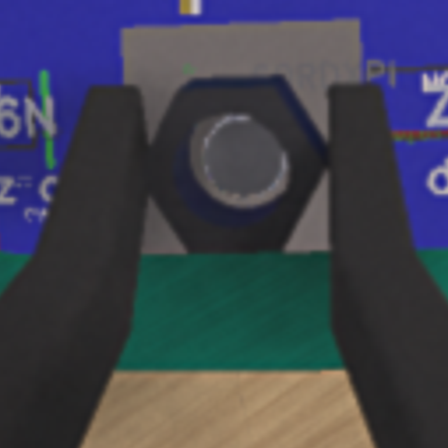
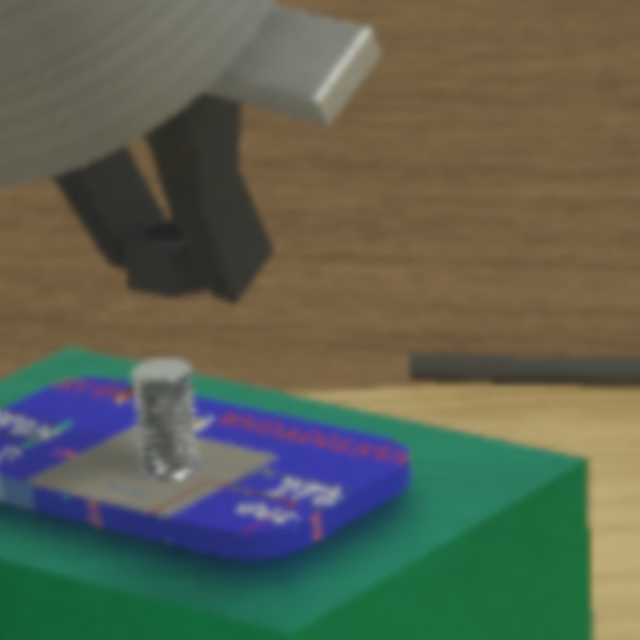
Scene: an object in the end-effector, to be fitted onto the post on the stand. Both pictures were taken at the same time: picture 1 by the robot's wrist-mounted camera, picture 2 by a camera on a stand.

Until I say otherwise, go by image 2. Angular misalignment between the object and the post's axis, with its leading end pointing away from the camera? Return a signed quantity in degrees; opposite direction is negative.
0
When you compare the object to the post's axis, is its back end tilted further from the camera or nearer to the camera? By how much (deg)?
0°
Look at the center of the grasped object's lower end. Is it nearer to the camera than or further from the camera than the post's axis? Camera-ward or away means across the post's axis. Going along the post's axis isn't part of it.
Further
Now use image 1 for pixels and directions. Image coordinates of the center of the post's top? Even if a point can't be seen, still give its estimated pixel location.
x=243, y=158
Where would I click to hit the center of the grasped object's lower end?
x=242, y=153
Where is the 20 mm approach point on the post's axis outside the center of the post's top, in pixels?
x=214, y=200
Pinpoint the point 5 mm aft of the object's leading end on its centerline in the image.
x=235, y=164
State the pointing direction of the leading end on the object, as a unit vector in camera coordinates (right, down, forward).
[0.00, -0.15, 0.99]
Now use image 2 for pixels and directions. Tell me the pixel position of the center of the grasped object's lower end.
x=179, y=280
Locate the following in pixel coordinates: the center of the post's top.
x=162, y=368
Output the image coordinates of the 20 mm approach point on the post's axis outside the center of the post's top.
x=153, y=253
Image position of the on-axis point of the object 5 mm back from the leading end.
x=177, y=251
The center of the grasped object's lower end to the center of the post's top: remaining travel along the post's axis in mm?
14.6 mm
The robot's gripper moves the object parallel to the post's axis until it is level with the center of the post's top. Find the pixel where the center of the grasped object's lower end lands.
x=185, y=364
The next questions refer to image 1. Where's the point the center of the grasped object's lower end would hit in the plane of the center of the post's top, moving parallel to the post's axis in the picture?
x=261, y=127
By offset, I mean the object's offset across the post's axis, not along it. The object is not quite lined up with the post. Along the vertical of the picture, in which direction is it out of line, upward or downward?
Upward
